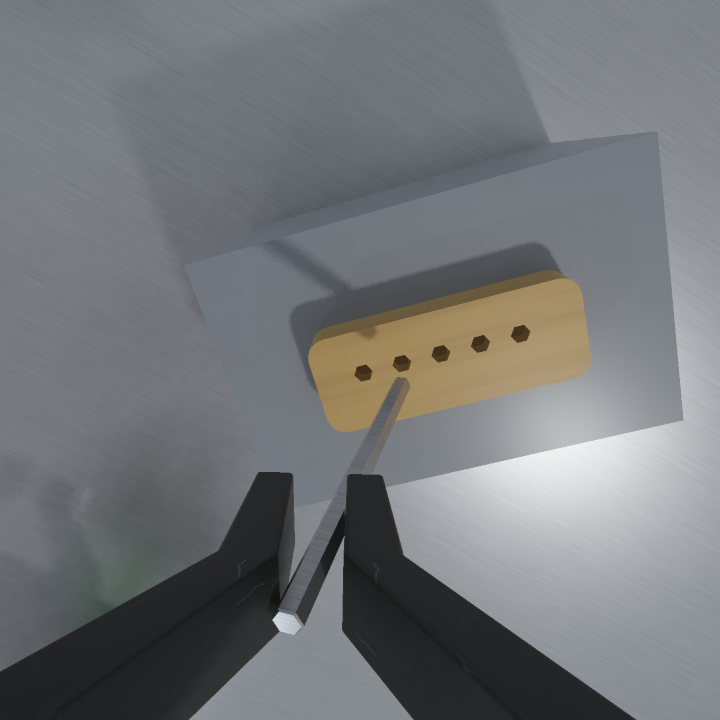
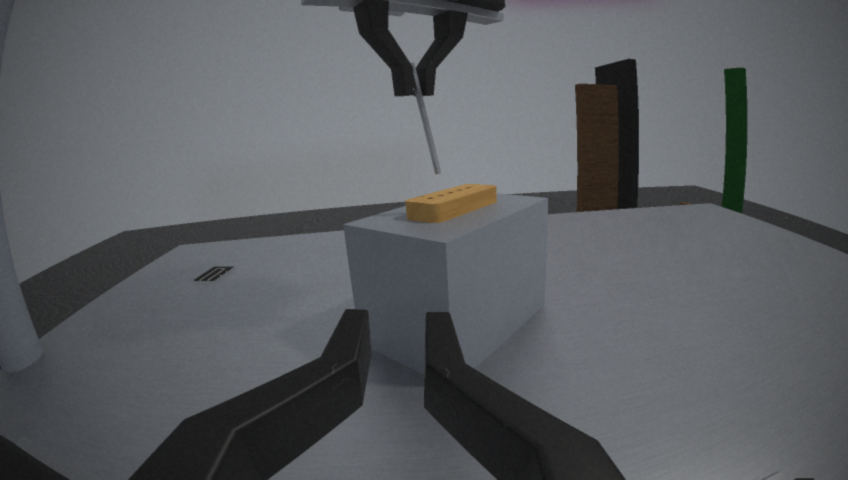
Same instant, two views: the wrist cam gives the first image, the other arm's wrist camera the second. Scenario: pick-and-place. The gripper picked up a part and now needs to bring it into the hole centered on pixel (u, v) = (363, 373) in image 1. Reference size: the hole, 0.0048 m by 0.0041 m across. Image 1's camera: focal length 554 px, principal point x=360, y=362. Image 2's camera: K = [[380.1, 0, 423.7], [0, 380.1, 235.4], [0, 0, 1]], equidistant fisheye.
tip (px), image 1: x=401, y=384
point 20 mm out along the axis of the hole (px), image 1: x=361, y=406
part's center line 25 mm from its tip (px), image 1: x=374, y=441
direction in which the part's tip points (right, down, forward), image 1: [0.27, -0.39, 0.88]
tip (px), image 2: x=438, y=173
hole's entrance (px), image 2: x=429, y=198
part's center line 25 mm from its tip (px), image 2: x=428, y=133
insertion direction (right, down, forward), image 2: [0.07, 0.96, 0.28]
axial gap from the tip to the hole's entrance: 13.5 mm
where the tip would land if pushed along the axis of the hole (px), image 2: x=439, y=195
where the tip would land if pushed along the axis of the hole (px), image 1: x=399, y=363
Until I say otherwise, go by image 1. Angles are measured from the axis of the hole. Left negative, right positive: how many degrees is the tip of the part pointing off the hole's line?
14°
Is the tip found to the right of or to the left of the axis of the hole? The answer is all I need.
right
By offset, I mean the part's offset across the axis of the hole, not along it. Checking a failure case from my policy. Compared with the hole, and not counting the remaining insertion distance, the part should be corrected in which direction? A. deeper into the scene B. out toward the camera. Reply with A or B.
A
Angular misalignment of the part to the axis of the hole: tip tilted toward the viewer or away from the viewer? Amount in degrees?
3° toward
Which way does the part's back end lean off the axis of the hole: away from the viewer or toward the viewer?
away
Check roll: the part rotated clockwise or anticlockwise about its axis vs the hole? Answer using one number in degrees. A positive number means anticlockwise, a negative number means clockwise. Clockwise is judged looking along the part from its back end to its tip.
-17
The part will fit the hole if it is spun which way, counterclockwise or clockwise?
counterclockwise
